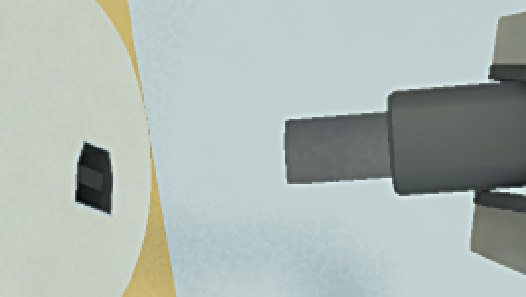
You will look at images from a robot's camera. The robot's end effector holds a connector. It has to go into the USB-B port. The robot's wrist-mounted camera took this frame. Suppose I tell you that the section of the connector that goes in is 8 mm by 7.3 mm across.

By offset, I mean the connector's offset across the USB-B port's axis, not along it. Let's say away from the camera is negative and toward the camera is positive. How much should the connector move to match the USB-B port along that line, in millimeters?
-5.0 mm
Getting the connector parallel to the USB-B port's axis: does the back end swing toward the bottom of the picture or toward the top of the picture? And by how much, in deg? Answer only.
0°
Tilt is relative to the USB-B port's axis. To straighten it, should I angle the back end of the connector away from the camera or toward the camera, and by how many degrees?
Toward the camera, 9 degrees
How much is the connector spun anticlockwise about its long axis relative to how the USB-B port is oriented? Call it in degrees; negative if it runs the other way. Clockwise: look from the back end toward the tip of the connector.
13
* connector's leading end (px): (291,152)
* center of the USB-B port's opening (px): (94,177)
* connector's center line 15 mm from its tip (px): (422,142)
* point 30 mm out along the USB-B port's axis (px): (317,161)
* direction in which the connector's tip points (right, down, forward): [-0.98, 0.07, 0.20]
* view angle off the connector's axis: 77°
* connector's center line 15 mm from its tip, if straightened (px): (417,143)
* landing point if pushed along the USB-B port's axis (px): (73,168)
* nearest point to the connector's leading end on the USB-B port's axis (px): (308,162)
